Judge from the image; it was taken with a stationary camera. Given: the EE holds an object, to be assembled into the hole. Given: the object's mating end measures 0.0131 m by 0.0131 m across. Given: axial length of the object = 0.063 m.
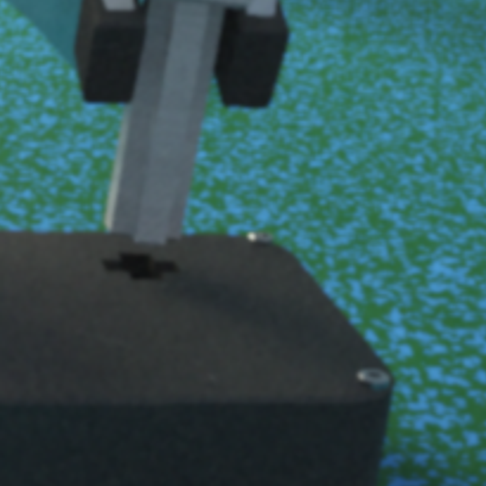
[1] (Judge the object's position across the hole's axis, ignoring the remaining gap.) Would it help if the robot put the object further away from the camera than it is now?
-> No
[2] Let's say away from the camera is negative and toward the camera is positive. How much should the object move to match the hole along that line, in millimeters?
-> +2 mm
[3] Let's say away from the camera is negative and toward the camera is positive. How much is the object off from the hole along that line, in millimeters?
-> -2 mm
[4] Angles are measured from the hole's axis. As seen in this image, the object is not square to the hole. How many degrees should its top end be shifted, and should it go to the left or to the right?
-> 5 degrees, to the left
